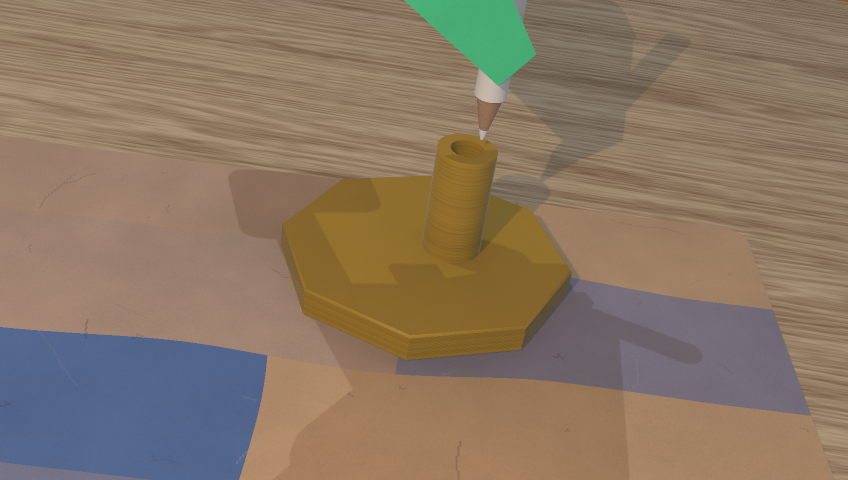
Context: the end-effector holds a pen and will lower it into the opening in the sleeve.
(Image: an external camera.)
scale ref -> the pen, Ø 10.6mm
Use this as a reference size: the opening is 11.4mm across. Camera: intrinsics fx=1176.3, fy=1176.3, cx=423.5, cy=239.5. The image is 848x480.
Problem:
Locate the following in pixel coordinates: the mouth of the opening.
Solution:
[467, 148]

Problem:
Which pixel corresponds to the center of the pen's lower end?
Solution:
[481, 139]

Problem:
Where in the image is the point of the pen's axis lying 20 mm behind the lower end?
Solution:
[492, 85]

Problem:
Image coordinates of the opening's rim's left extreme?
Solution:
[450, 145]

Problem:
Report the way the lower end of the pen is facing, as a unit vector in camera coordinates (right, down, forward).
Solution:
[-0.14, 0.80, 0.58]

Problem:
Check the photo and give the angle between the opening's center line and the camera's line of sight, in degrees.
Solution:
61°

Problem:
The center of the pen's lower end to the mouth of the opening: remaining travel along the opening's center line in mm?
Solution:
3.9 mm

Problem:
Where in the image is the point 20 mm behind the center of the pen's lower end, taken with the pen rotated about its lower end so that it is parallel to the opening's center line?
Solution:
[491, 84]

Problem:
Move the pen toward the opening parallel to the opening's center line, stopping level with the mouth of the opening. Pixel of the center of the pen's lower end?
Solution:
[479, 149]

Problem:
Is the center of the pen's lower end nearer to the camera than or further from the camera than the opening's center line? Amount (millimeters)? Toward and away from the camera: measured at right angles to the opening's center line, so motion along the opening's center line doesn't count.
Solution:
Further, 0.8 mm

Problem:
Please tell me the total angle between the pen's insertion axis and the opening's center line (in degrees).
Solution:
2°
